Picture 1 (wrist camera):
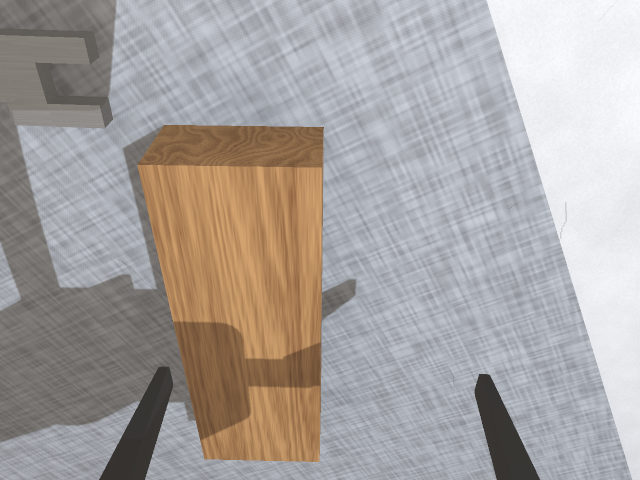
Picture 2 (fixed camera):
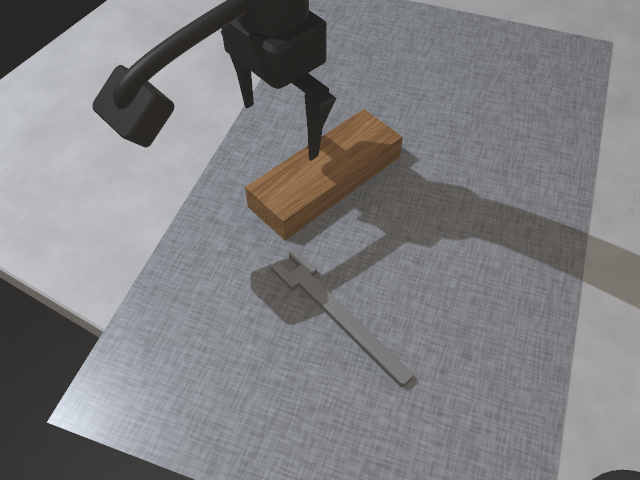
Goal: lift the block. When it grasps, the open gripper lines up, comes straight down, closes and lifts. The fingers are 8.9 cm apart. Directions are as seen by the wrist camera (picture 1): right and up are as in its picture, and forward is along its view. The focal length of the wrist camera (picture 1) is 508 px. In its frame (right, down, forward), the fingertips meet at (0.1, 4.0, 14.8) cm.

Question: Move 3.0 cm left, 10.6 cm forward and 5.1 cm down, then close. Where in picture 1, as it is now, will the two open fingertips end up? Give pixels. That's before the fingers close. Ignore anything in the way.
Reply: (172, 421) and (350, 425)

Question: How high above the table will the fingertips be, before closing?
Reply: 1.4 cm

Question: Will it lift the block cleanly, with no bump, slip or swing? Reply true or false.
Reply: true

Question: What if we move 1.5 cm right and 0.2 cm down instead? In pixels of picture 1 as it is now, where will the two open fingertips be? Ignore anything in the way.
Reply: (222, 380) and (528, 387)

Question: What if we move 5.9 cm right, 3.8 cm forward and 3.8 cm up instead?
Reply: (362, 244) and (607, 249)
